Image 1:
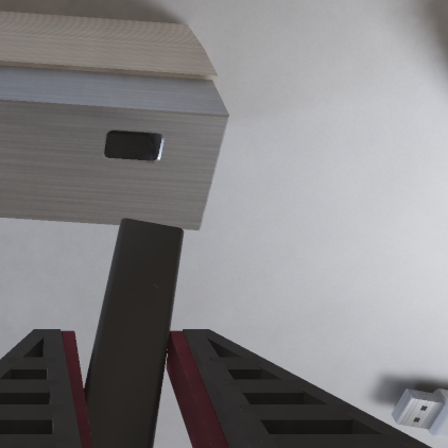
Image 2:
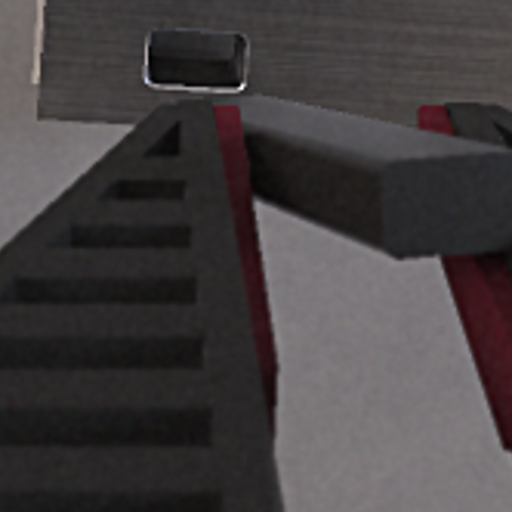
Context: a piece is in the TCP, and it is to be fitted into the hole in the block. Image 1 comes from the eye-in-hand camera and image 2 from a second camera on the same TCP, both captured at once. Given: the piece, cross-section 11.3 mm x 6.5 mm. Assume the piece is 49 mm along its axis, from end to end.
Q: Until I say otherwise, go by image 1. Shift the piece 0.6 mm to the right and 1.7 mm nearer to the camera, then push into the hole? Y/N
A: No. Tilt the piece's back end 18° to the right and 10° nearer to the camera, pivoting on its tip. Twist it 4° clockwise, as seen from its back end. Then make that move, and guide it straight in.
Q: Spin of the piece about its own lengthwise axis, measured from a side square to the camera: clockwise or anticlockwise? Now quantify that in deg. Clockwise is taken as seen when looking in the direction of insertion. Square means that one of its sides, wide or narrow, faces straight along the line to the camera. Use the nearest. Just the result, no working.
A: 1° anticlockwise
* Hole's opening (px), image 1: (133, 146)
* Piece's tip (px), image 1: (150, 234)
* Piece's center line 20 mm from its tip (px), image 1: (133, 328)
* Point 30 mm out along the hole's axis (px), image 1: (154, 233)
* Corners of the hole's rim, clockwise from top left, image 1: (107, 131), (163, 134), (157, 162), (103, 158)
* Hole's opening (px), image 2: (196, 60)
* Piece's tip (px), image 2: (218, 130)
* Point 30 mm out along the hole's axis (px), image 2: (219, 156)
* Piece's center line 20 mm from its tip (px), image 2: (295, 154)
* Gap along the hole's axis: 27.8 mm
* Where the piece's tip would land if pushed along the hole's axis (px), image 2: (197, 45)
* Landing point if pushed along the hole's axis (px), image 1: (131, 154)
